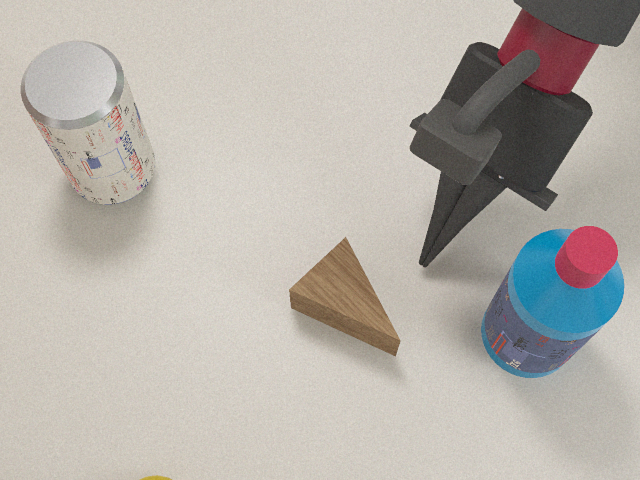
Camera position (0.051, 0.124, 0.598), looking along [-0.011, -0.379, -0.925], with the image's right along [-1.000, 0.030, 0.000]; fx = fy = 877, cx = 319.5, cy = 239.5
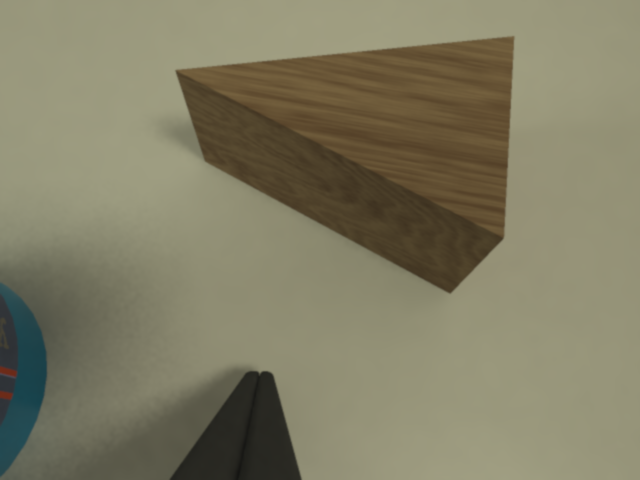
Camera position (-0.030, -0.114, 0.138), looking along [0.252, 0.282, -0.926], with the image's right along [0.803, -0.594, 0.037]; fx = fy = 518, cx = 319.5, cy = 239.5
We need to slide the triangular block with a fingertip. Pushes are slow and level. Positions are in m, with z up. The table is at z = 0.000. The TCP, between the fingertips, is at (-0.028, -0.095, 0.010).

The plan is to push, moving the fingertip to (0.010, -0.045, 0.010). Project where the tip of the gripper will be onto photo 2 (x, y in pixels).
(272, 150)

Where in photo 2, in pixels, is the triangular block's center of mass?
(382, 156)

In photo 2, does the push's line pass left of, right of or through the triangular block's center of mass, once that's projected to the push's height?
Left of it

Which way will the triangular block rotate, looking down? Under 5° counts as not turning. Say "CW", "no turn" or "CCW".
CW

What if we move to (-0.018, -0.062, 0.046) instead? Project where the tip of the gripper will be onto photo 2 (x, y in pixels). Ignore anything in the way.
(197, 182)

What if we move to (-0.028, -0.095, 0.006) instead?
(261, 379)
